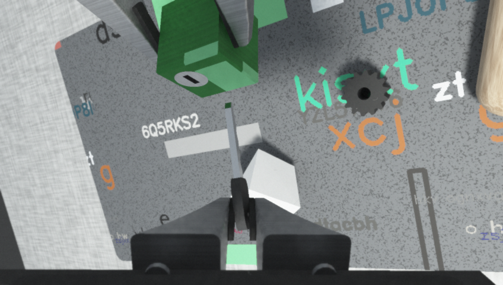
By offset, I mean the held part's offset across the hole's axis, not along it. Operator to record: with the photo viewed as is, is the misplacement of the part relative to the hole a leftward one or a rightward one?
Rightward
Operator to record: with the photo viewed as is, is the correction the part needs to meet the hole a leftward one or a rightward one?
Leftward
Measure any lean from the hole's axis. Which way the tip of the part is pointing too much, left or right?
It points too much to the left.
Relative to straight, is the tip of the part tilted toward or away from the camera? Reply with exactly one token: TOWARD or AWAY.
TOWARD
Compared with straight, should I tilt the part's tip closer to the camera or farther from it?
Farther from the camera.
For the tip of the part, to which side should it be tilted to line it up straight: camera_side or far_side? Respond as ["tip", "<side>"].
["tip", "far_side"]
